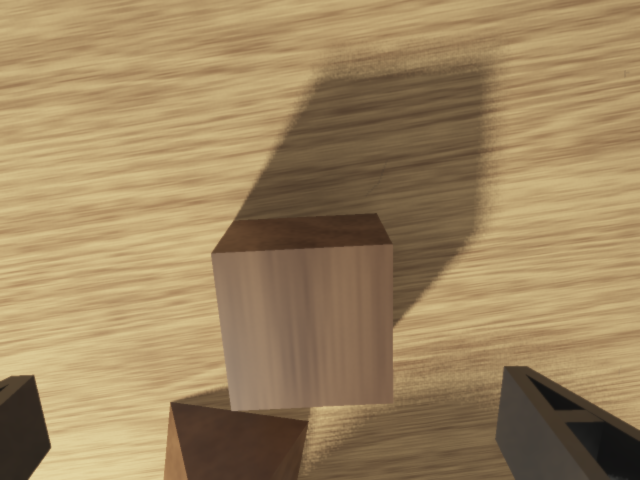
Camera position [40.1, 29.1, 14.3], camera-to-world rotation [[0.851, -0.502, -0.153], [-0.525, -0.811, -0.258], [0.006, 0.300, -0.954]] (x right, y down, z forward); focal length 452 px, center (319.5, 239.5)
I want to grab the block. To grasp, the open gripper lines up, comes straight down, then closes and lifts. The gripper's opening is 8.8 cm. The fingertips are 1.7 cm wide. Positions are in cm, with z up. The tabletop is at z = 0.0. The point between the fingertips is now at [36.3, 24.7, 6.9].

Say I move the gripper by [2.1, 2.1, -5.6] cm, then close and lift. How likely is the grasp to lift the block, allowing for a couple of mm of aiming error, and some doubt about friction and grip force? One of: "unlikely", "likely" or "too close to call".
too close to call

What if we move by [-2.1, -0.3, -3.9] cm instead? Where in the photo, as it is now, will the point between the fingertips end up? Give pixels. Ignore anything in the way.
[228, 359]

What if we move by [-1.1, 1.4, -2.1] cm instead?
[208, 328]
